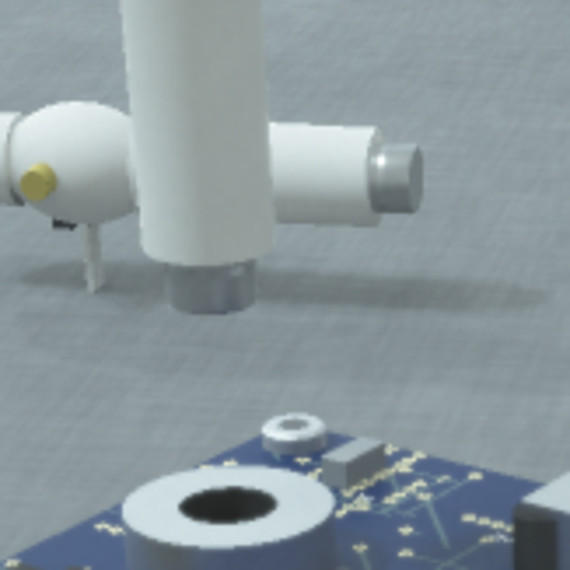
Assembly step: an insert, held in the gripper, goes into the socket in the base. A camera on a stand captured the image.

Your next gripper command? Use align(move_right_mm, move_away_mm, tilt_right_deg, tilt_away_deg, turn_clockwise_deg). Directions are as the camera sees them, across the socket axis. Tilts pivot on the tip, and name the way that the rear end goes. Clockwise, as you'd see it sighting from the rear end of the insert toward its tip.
align(0.0, 0.0, 0, 0, 0)

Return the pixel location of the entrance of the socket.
[228, 505]

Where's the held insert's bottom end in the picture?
[213, 301]

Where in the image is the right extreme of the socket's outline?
[277, 502]

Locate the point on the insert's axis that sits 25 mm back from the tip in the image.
[192, 18]

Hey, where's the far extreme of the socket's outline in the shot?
[226, 486]

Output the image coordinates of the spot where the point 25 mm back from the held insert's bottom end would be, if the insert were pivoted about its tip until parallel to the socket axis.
[192, 18]

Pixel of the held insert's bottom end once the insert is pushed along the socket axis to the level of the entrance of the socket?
[228, 505]

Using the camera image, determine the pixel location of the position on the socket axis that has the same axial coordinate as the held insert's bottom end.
[213, 301]

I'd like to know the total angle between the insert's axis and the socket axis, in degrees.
0.0 degrees
